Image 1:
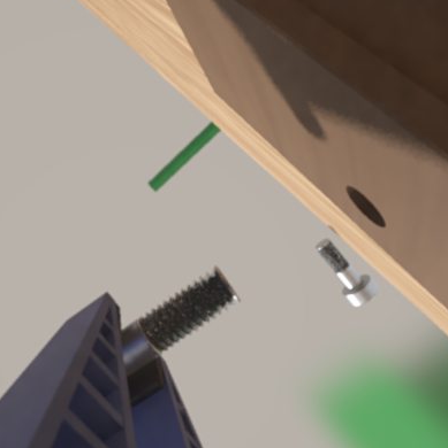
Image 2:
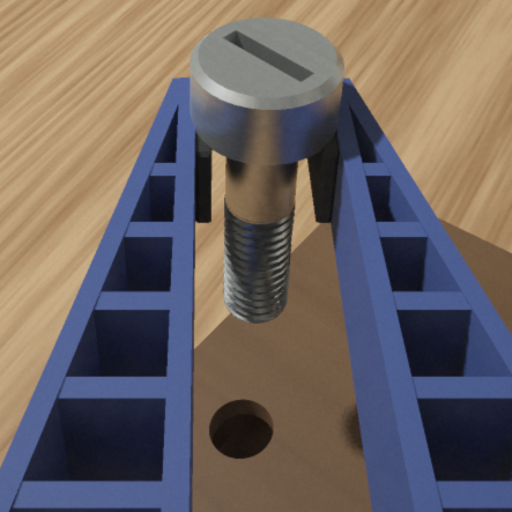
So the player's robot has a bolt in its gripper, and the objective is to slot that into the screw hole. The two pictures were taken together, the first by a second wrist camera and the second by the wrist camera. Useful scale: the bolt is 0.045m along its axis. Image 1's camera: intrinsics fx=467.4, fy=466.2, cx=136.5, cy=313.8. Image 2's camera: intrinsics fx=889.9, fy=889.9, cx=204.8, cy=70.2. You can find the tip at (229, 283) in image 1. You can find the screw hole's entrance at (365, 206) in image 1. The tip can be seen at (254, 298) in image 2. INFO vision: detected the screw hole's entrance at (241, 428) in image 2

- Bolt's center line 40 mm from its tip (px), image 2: (265, 90)
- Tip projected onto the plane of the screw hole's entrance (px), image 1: (345, 185)
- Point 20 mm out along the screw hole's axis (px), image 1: (283, 273)
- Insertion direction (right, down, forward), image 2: [0.12, 0.80, 0.59]
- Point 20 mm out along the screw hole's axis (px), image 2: (228, 356)
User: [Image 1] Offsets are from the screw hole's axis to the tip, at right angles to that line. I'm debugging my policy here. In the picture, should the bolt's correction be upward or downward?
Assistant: Downward
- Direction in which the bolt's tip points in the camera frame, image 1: [0.81, -0.56, -0.21]
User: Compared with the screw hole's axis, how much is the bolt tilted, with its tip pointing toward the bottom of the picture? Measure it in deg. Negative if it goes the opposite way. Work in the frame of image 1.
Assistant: 6
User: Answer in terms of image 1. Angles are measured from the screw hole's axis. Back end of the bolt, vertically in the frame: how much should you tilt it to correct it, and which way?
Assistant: 6°, down
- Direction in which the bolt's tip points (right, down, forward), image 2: [0.00, 0.81, 0.59]
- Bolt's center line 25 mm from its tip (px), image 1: (135, 345)
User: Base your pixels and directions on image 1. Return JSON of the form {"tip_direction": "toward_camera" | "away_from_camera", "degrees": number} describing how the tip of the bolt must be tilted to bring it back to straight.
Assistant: {"tip_direction": "toward_camera", "degrees": 3}
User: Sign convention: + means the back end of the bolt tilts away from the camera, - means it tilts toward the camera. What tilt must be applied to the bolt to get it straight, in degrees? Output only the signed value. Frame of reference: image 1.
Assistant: +3
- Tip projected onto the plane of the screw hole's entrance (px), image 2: (269, 411)
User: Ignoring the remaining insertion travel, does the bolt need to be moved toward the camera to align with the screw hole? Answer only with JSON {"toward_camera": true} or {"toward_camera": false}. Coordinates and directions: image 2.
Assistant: {"toward_camera": true}
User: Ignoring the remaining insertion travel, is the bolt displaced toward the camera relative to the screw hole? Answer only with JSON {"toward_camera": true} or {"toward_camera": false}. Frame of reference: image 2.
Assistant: {"toward_camera": false}
